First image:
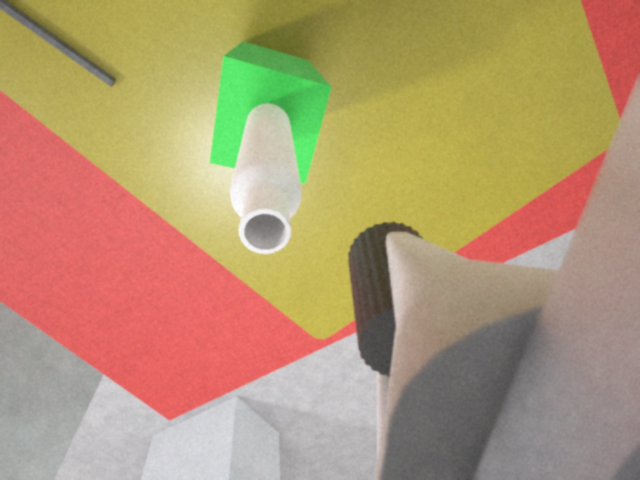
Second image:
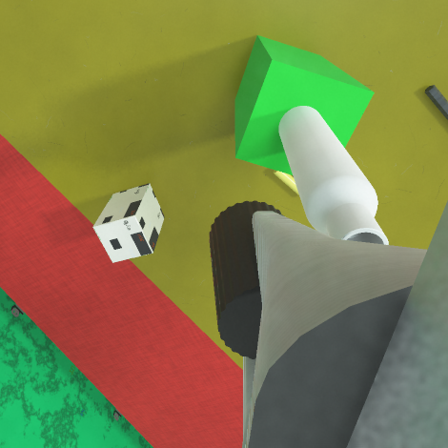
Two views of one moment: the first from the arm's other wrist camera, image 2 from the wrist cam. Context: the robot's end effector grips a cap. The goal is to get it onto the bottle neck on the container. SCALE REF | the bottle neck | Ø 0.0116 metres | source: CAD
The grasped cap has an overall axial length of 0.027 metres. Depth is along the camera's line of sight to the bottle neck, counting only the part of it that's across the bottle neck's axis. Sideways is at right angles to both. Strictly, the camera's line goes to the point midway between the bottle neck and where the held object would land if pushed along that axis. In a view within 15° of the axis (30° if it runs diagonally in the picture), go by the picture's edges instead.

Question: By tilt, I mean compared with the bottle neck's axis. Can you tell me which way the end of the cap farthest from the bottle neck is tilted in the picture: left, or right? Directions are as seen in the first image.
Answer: Left

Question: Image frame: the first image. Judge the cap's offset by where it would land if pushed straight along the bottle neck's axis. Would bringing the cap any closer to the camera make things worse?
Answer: No

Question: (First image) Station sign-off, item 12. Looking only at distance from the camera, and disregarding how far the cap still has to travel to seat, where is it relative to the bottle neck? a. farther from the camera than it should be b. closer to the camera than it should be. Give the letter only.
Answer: a

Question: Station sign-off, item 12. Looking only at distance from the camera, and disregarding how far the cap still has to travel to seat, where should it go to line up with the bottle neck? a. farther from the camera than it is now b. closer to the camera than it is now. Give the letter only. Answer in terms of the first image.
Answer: b

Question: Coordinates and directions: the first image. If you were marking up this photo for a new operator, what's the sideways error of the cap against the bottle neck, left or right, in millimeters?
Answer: Right, 26 mm

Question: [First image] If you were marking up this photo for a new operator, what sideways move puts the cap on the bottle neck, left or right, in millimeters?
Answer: Left, 26 mm
